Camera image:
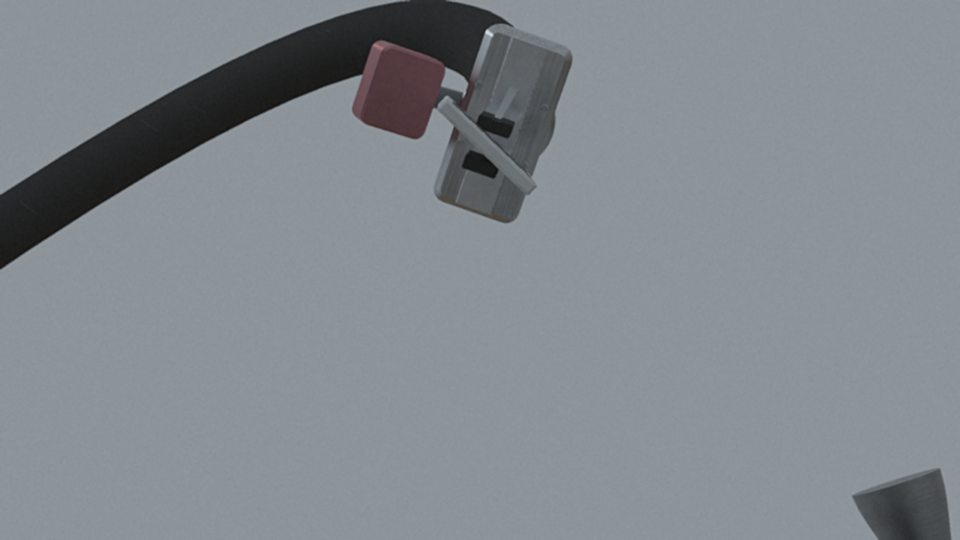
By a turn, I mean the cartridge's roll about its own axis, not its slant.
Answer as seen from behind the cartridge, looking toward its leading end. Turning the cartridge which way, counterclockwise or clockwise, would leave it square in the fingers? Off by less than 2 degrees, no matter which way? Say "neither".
clockwise
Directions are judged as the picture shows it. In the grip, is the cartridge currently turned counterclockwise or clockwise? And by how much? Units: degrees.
25 degrees clockwise
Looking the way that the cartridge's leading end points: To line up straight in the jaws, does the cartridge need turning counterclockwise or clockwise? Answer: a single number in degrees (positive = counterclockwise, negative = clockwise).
-25
